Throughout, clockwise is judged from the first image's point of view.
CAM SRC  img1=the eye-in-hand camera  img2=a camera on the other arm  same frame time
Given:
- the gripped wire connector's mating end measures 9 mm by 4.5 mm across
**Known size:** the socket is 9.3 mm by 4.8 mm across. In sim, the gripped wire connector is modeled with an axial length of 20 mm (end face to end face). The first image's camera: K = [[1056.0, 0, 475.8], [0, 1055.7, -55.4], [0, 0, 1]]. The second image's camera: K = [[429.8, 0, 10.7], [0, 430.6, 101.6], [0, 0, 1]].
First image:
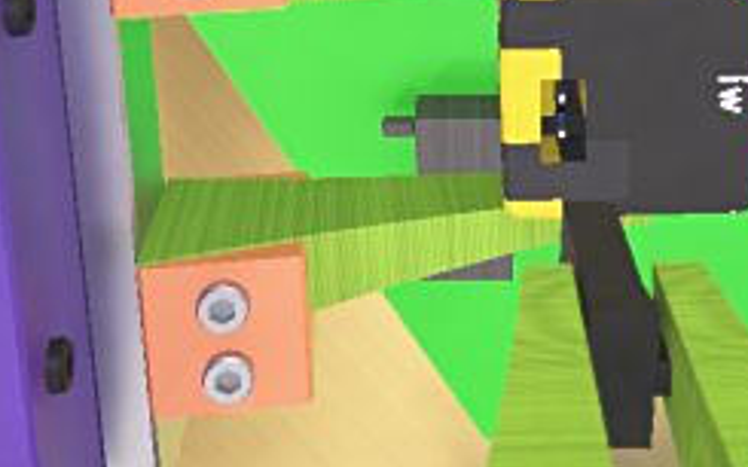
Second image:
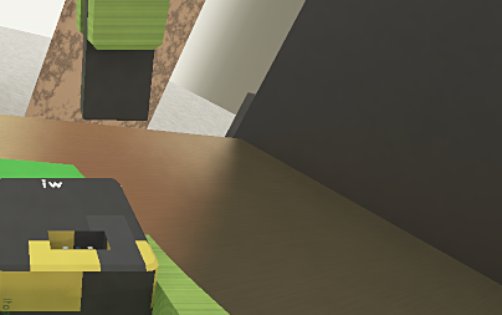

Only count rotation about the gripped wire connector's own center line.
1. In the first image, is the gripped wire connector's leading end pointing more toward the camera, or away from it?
away
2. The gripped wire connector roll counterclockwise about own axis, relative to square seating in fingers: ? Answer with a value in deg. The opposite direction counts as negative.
-4
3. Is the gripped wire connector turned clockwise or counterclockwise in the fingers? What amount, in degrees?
clockwise, 4 degrees
